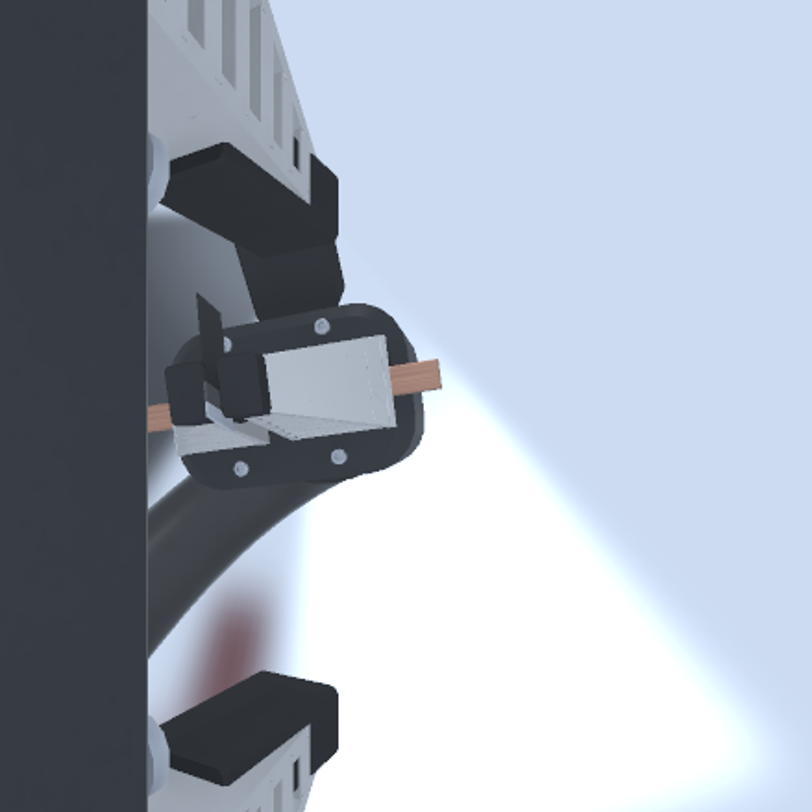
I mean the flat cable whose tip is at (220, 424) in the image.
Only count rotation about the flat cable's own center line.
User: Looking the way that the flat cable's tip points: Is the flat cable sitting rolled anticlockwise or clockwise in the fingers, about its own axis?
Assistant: Clockwise
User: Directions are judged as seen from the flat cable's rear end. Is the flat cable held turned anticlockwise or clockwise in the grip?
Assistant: Clockwise
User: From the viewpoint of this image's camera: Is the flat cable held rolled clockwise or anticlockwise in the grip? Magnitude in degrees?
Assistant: Anticlockwise, 14°
